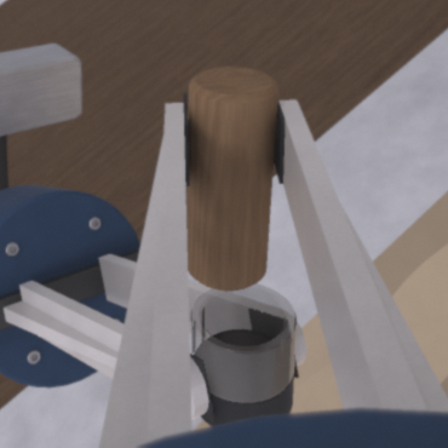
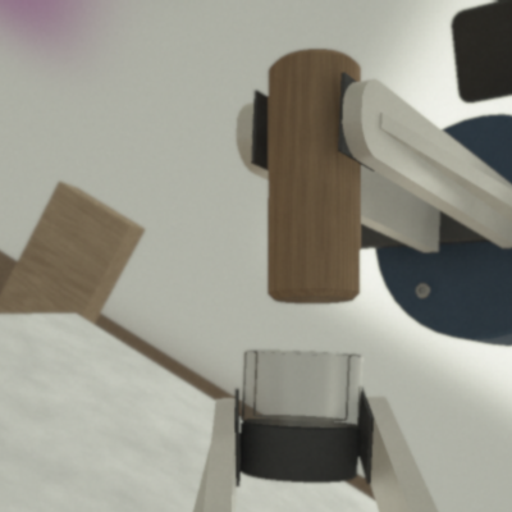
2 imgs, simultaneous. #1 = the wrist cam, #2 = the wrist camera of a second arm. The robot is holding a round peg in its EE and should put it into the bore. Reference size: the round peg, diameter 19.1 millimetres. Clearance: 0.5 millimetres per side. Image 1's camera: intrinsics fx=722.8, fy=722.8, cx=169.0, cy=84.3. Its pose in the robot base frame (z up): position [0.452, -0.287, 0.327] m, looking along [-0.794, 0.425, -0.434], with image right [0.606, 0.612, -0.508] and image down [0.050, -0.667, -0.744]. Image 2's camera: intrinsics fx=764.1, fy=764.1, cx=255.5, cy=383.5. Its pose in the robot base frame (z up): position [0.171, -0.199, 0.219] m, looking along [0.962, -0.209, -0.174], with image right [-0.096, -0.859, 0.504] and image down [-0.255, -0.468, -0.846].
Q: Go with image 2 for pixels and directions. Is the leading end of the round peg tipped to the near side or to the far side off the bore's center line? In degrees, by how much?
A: 0.4° to the near side
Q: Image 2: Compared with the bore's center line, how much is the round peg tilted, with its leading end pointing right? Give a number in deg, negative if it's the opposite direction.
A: 2.2
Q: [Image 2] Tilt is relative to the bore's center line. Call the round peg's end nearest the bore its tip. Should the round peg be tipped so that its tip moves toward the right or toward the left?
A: Its tip should move toward the left.
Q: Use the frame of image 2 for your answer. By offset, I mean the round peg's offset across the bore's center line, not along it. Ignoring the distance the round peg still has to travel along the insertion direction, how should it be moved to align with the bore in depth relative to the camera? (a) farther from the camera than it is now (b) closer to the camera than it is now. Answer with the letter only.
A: a
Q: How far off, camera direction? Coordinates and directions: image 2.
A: 4.7 mm too close to the camera.
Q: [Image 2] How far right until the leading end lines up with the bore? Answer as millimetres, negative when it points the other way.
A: -1.8
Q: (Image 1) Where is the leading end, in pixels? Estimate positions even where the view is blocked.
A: (226, 269)
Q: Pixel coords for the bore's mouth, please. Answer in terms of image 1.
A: (243, 314)
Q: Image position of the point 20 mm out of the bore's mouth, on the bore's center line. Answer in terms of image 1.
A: (243, 244)
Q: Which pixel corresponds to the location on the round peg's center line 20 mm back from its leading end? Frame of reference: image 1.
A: (229, 195)
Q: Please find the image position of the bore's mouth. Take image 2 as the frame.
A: (302, 352)
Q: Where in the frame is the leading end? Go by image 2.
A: (313, 300)
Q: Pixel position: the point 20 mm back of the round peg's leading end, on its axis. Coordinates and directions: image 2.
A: (314, 203)
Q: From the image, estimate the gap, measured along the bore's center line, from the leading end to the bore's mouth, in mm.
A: 10.8
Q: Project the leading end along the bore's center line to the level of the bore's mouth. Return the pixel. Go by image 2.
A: (311, 352)
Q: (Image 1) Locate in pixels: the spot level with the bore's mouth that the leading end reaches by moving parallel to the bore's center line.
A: (226, 306)
